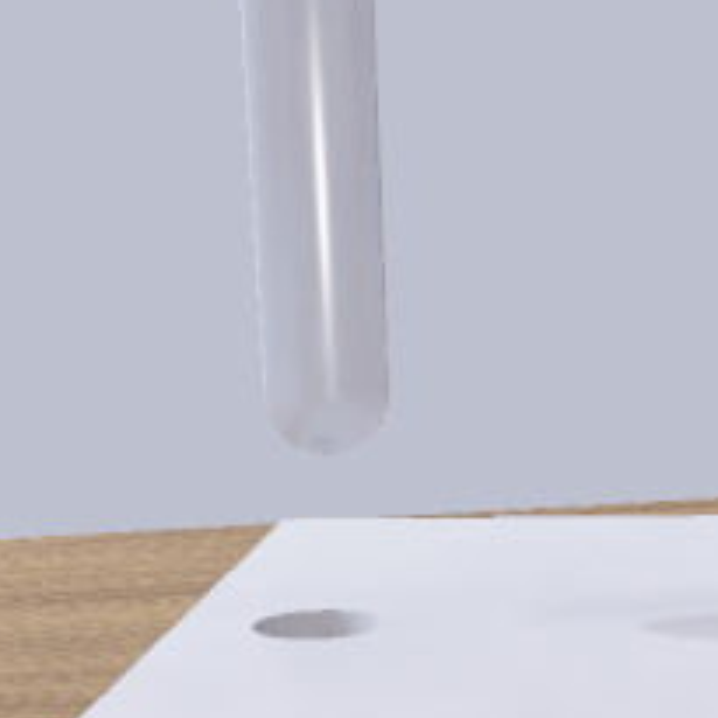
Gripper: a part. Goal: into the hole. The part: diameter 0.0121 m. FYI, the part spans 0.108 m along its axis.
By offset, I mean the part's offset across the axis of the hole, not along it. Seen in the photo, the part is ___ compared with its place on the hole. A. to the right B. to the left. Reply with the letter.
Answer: A

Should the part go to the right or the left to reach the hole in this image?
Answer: The left

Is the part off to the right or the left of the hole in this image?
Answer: The right
